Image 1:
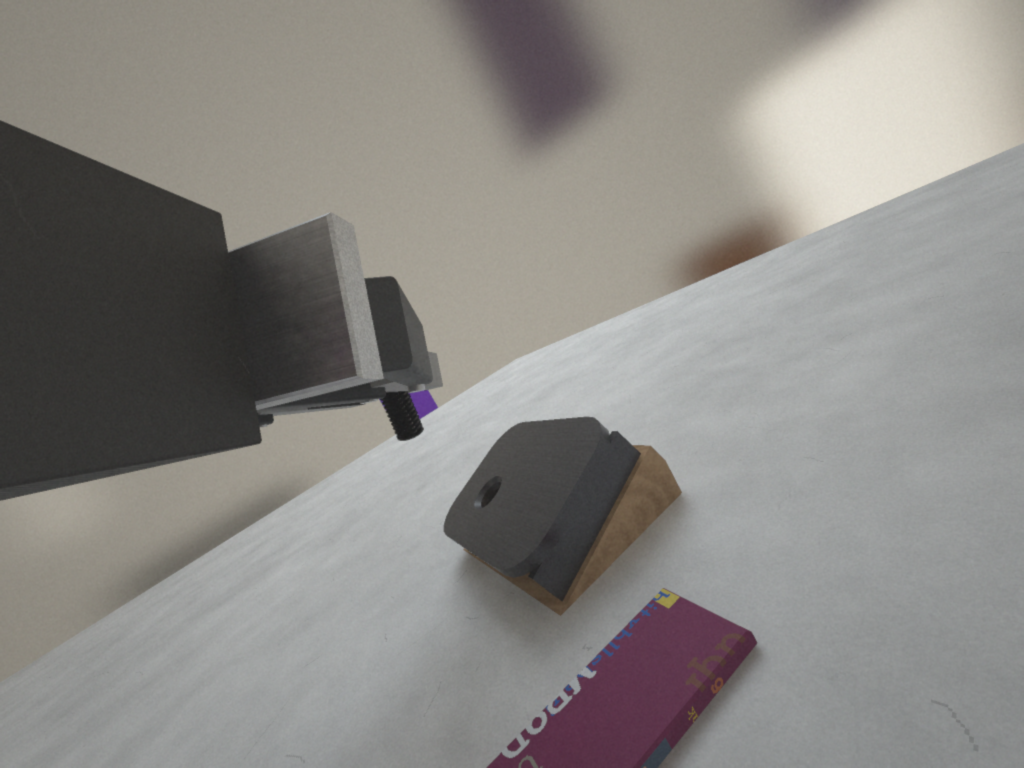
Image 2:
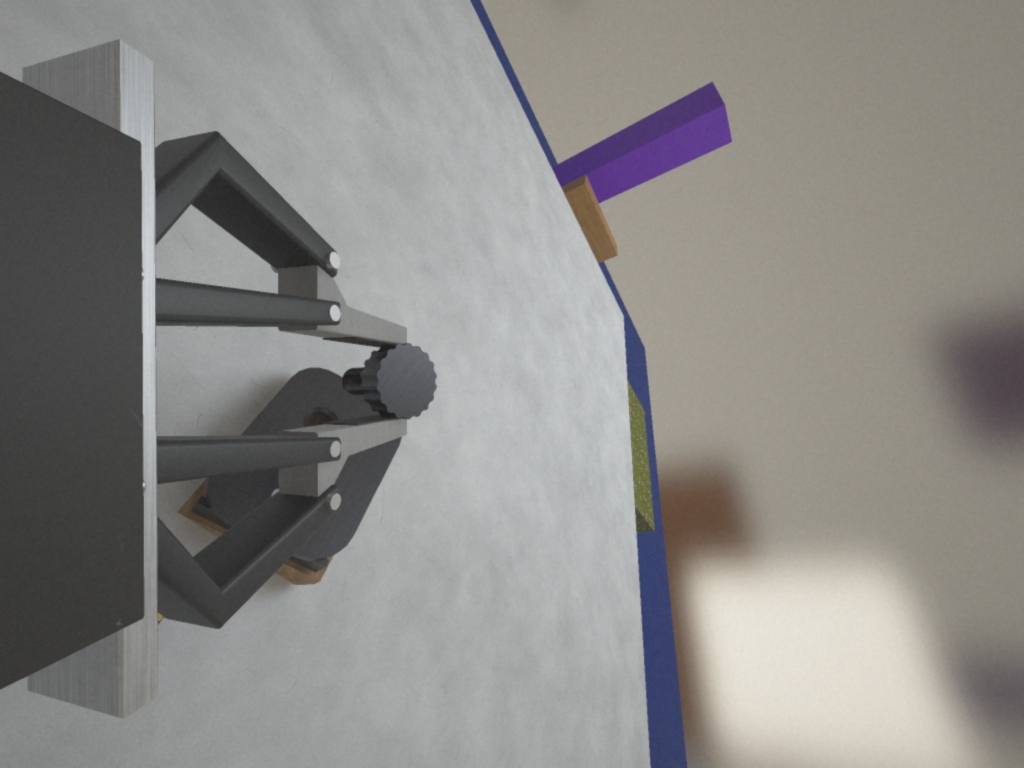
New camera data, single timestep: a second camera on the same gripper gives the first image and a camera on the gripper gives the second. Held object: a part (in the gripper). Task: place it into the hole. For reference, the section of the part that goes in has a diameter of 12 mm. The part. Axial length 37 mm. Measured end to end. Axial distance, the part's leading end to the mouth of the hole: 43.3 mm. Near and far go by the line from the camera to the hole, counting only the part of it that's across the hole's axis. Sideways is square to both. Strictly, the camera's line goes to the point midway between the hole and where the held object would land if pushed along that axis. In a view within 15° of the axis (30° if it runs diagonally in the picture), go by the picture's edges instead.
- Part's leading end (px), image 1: (410, 434)
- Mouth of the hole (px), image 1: (488, 492)
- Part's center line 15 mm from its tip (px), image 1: (397, 402)
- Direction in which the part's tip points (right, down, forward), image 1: [0.29, 0.90, 0.32]
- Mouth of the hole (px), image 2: (321, 422)
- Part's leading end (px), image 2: (353, 381)
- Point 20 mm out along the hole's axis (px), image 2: (337, 405)
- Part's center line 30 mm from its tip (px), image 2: (397, 381)
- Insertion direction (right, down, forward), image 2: [-0.63, 0.47, 0.63]
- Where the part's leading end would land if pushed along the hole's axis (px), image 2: (318, 422)
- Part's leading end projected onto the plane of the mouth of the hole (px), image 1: (487, 495)

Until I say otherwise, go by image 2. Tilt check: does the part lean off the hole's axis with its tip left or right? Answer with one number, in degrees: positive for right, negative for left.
-25

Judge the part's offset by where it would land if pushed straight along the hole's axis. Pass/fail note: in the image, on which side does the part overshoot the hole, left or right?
Left

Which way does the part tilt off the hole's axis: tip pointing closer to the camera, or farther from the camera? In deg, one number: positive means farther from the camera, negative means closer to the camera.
15

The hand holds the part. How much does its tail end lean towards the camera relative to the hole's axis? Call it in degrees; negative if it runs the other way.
15

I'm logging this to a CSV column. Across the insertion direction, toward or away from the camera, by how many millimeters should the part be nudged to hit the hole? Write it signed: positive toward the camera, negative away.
-1
